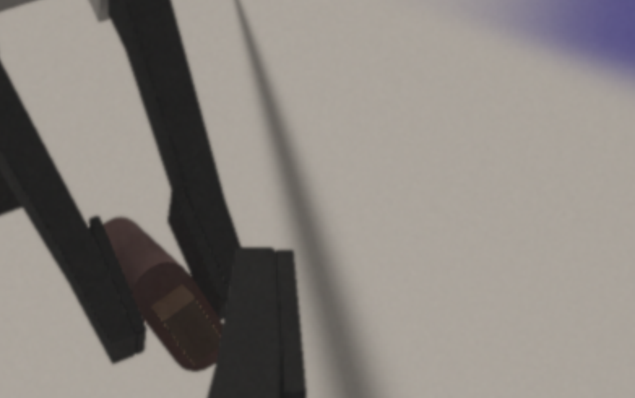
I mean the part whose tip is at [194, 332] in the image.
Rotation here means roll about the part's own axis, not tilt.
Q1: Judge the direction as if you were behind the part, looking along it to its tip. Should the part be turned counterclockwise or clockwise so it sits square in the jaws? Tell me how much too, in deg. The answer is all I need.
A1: Counterclockwise, 16 deg
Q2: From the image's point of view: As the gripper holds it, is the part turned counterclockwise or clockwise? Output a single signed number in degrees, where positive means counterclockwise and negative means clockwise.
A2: +16
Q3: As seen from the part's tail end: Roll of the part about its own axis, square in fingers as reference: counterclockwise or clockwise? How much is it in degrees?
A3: Clockwise, 16 deg
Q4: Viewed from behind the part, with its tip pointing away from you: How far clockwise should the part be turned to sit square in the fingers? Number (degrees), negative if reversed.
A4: -16
